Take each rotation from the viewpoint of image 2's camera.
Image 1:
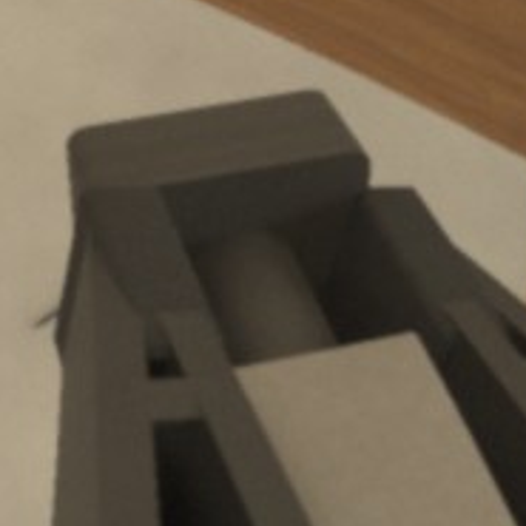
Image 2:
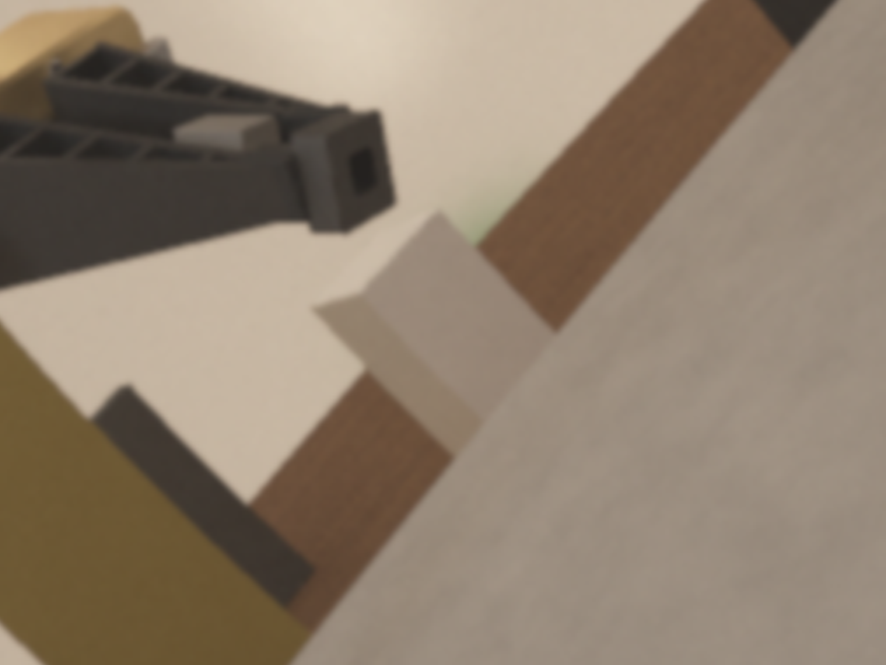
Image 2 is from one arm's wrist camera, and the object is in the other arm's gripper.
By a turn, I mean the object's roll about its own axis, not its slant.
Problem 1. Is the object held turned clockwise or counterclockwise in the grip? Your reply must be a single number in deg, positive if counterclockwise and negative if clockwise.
-12
